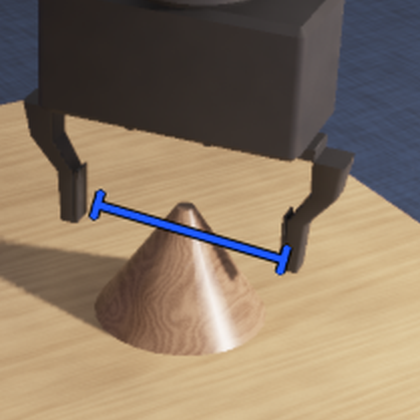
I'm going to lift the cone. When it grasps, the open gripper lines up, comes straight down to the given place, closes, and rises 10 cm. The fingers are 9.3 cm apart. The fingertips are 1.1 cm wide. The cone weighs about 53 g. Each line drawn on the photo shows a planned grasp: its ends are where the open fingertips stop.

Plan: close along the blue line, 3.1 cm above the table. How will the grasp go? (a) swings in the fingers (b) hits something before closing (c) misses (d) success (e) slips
e
